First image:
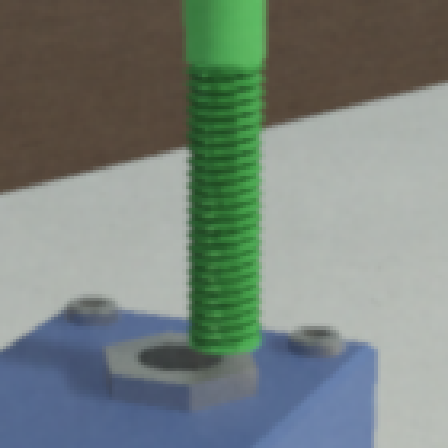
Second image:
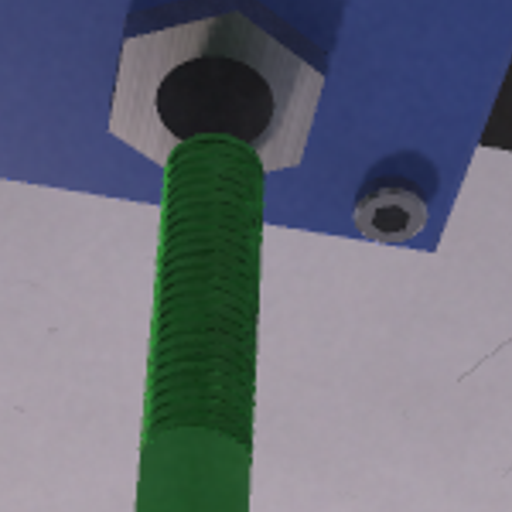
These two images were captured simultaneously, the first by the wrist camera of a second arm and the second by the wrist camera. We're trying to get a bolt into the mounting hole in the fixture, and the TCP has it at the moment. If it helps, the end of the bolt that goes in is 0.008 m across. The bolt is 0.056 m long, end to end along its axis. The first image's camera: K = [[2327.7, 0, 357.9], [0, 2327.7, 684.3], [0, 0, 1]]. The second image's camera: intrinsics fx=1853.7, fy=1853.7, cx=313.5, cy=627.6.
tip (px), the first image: (224, 343)
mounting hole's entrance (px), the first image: (179, 357)
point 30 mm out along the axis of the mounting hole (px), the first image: (178, 69)
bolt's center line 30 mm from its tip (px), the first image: (224, 53)
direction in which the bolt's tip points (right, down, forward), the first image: [-0.03, 0.89, 0.46]
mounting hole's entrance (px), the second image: (215, 104)
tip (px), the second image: (214, 169)
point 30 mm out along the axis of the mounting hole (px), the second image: (201, 401)
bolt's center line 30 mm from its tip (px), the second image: (195, 468)
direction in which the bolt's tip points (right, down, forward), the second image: [0.02, -0.83, 0.56]
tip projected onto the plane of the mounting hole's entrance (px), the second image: (215, 152)
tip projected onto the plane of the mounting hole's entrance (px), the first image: (224, 360)
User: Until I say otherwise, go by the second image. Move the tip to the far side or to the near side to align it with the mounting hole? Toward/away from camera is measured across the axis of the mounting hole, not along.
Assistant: near side
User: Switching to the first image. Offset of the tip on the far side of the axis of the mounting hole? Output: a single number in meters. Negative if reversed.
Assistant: -0.0009
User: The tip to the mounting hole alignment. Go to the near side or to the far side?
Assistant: far side
